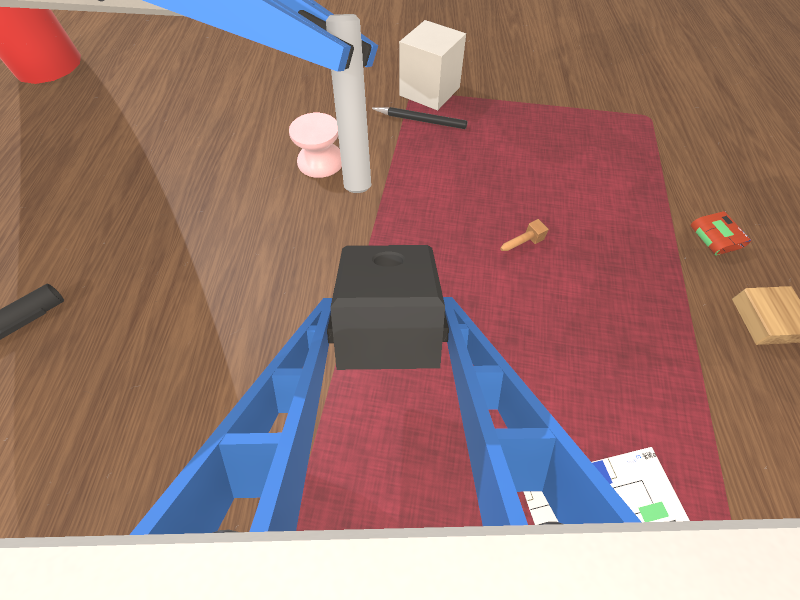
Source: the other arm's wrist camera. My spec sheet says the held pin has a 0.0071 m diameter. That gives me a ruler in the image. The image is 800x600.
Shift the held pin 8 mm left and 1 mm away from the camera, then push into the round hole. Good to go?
Not yet. That move goes the wrong way. Tilt the held pin's rear end 2.2° right and 4.6° away from the camera, pivoting on its tip. Shift the held pin 8 mm right and 1 mm away from the camera. Then push it straight in.
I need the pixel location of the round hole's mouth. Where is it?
[388, 258]
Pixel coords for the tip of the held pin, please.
[358, 189]
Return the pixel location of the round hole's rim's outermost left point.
[373, 259]
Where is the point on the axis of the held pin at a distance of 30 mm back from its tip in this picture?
[346, 57]
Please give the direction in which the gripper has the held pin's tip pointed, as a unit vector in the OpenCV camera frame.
[0.03, 0.80, 0.60]
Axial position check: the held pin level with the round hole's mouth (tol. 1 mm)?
No
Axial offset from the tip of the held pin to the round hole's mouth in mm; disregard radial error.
21 mm
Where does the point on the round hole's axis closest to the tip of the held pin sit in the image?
[387, 187]
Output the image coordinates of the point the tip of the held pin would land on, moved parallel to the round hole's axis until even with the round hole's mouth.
[361, 261]
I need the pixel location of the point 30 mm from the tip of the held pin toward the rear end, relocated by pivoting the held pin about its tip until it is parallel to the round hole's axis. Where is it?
[351, 56]
